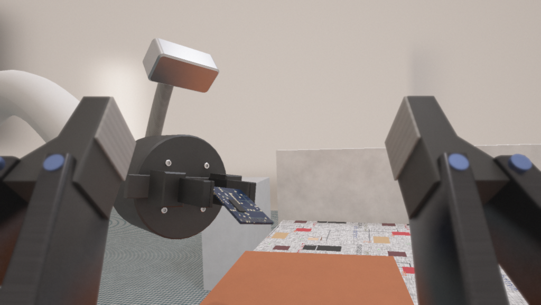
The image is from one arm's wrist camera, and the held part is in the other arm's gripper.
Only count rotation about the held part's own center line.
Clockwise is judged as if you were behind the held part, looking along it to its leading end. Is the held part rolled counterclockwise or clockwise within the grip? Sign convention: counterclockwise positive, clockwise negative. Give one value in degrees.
5
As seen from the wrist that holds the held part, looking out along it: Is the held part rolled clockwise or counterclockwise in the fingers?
Counterclockwise
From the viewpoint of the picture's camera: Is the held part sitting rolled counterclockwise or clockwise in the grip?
Clockwise
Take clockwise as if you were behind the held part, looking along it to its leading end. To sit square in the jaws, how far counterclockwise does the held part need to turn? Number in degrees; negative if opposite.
-5
